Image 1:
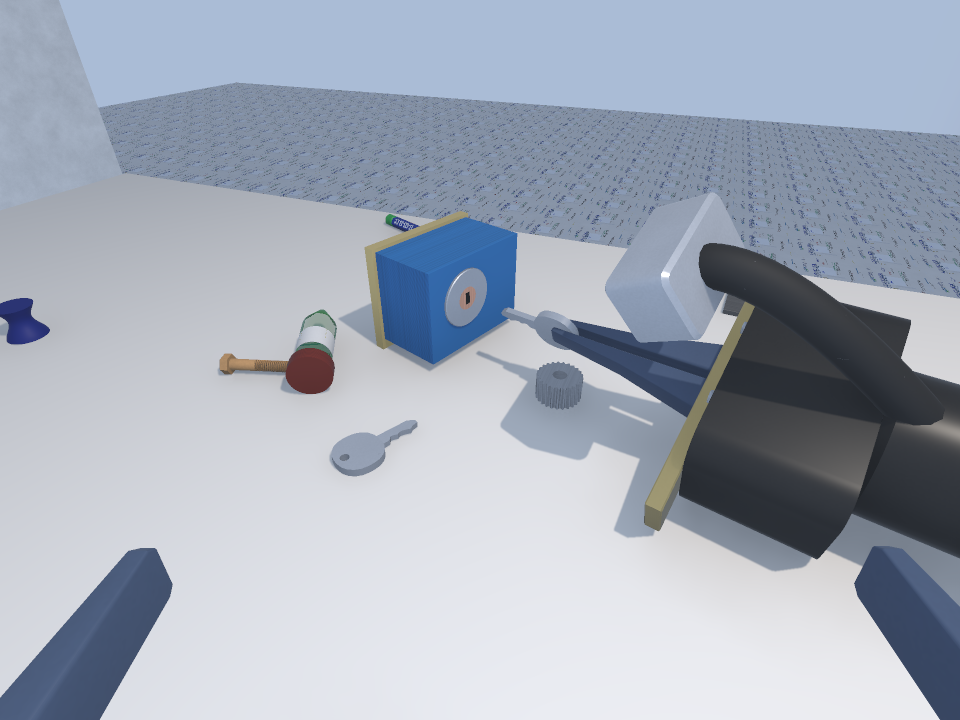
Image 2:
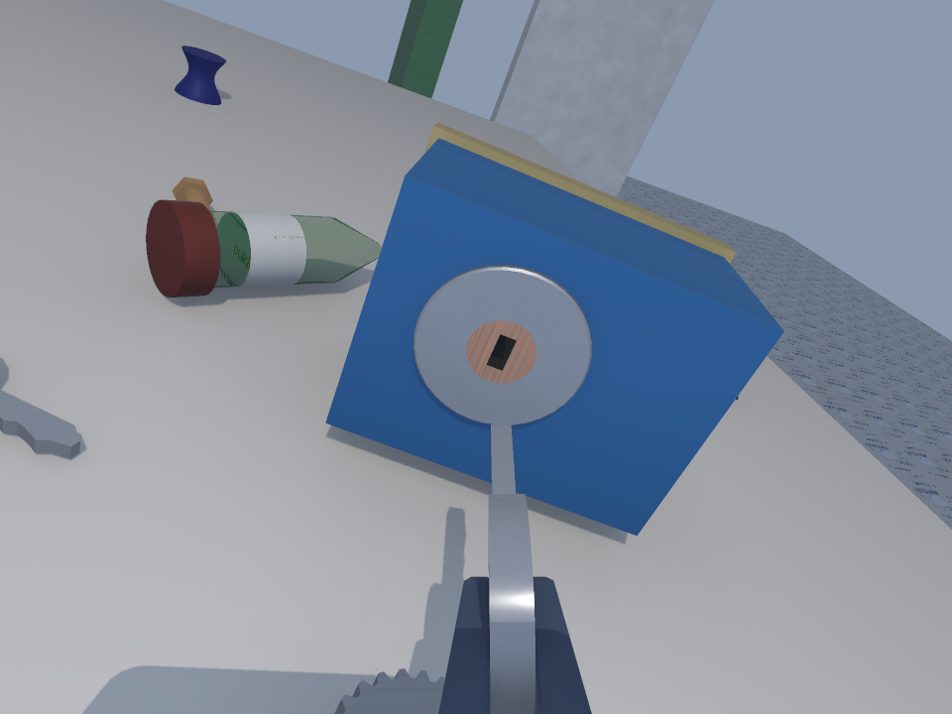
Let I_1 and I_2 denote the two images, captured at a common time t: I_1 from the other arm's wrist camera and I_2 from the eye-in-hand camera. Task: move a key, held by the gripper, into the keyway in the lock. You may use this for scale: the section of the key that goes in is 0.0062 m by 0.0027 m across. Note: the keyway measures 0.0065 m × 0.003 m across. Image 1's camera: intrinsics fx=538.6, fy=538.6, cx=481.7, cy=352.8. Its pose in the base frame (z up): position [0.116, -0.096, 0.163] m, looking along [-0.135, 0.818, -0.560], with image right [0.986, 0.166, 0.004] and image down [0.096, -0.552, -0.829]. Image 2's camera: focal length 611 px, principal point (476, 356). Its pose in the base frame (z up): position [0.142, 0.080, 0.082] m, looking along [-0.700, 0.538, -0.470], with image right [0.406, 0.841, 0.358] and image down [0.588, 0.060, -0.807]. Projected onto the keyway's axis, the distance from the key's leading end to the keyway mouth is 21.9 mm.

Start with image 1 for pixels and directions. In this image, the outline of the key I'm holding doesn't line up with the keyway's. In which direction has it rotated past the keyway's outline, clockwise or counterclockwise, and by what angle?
Counterclockwise, 22°.
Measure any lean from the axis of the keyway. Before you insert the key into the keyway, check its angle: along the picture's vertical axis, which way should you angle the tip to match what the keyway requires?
Up
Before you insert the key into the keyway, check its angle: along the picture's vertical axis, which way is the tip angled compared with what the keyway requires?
Down
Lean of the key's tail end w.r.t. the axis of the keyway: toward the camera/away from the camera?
Away
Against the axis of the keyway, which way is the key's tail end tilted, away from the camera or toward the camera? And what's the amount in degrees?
Away, 4°
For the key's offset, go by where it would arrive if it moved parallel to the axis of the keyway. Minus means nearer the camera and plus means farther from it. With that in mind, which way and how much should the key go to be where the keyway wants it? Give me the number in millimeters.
-1 mm
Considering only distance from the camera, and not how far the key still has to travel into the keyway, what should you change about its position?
Move it closer to the camera
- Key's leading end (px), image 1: (503, 311)
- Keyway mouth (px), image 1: (467, 298)
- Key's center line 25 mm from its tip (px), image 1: (548, 327)
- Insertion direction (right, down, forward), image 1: [-0.76, -0.37, 0.54]
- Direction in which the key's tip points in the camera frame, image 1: [-0.81, -0.33, 0.48]
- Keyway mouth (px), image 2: (501, 352)
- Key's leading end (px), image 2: (500, 429)
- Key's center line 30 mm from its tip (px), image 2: (508, 613)
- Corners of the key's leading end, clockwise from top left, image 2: (490, 424), (510, 424), (509, 434), (490, 435)
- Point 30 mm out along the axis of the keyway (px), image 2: (489, 461)
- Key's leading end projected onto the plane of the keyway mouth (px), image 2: (507, 356)
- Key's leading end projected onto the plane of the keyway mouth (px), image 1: (469, 297)
